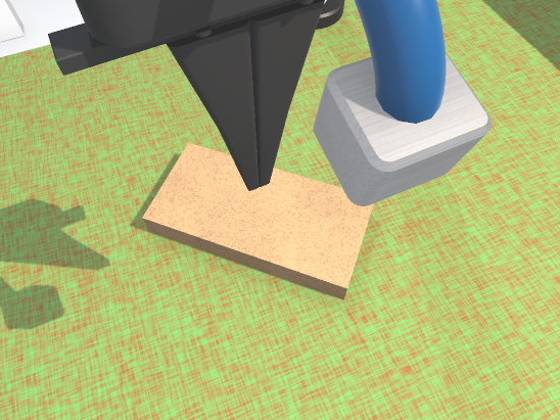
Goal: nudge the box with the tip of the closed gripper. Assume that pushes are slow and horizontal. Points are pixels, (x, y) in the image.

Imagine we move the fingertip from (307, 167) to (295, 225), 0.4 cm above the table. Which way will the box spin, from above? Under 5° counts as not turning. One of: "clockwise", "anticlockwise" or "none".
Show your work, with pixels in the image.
In the image, it goes mostly down.
The center of mass is at (260, 215). Projected to the push's height, it's at (260, 220).
The push's line passes right of the center of mass.
Pushing down, right of the center of mass, turns it clockwise.
Answer: clockwise
